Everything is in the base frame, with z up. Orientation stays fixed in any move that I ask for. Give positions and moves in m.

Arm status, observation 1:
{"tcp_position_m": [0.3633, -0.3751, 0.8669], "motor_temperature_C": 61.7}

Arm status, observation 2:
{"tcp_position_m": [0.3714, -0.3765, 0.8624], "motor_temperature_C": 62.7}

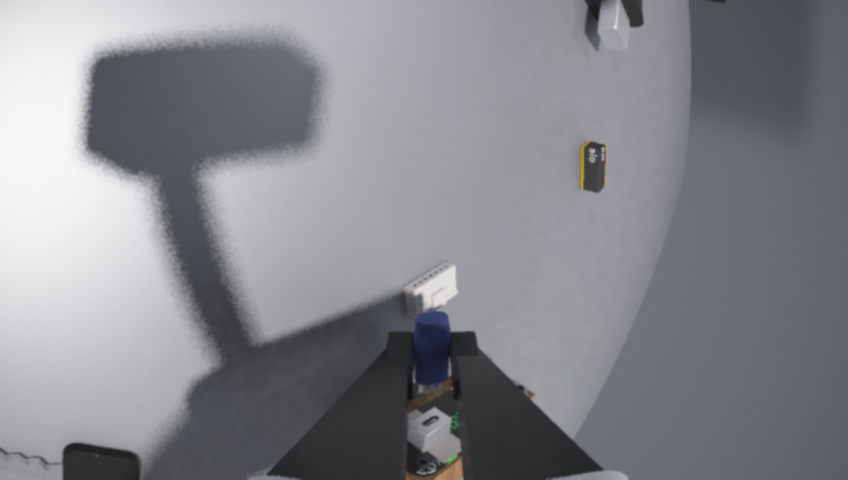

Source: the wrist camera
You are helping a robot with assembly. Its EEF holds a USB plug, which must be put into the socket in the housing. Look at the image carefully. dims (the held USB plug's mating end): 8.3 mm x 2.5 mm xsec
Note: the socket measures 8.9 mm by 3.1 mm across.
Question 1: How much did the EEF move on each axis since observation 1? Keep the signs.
[0.0081, -0.0014, -0.0045]
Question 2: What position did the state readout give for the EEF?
[0.3714, -0.3765, 0.8624]
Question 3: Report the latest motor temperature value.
62.7 C
